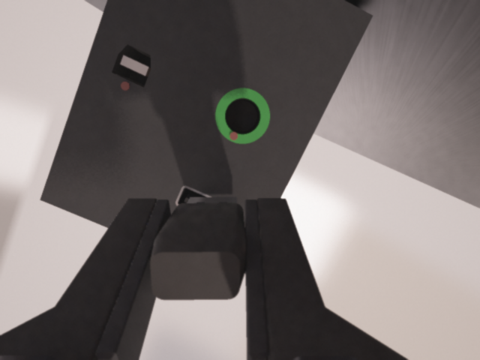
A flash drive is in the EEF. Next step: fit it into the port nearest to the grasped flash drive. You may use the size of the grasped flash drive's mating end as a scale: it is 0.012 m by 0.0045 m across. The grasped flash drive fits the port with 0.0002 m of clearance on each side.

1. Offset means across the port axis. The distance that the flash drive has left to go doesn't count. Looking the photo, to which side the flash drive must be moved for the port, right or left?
Left
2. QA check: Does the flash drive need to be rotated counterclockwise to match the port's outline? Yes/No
No
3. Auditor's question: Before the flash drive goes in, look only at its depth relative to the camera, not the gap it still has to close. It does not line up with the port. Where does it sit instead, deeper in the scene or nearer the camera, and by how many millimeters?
Nearer the camera, 2 mm
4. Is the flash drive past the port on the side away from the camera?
No
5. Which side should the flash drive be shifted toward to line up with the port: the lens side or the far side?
the far side
